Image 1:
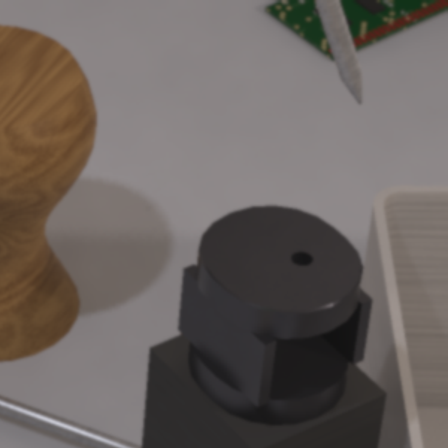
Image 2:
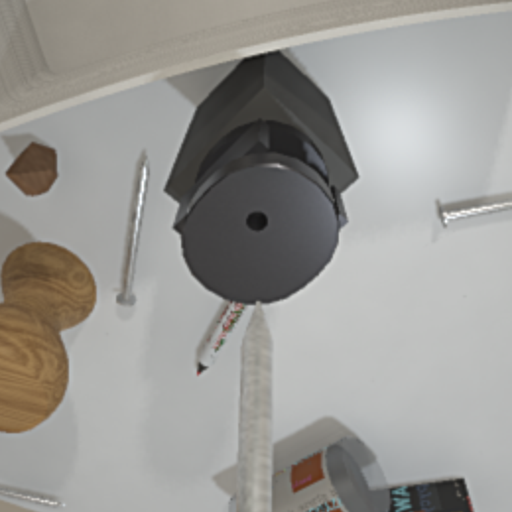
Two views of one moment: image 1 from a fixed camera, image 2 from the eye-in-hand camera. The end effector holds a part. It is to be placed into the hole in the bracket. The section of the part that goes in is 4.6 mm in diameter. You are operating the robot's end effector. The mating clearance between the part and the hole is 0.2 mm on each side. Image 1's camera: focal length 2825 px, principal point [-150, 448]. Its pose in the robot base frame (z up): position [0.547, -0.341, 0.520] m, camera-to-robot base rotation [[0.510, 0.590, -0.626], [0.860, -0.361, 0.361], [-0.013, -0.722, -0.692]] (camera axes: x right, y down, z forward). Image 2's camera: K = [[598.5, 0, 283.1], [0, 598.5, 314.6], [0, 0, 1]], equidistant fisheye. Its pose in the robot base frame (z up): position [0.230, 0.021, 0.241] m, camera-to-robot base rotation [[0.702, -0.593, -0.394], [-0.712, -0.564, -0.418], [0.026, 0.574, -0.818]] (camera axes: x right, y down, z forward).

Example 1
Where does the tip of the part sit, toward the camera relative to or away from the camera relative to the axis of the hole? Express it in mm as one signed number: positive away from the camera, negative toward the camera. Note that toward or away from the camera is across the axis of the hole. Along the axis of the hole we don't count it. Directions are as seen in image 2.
-8
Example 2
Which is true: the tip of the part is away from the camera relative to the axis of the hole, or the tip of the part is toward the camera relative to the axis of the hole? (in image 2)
Toward
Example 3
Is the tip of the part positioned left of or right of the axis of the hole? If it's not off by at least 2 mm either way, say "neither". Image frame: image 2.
neither
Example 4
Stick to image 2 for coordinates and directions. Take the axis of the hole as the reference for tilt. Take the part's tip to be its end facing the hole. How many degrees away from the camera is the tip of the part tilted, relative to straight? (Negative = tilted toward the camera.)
-22°
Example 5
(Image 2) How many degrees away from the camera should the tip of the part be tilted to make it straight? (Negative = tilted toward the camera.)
22°
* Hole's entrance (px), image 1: [302, 258]
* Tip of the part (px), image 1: [360, 103]
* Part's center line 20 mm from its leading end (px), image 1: [334, 22]
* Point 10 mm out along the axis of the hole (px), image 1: [306, 223]
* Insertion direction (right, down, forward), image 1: [0.01, 0.72, 0.69]
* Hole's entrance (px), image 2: [257, 221]
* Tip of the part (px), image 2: [258, 302]
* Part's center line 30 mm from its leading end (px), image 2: [254, 496]
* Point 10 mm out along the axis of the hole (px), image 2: [256, 242]
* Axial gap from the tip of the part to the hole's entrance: 44 mm
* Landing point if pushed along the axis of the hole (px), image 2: [260, 188]
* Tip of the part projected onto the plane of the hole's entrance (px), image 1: [337, 267]
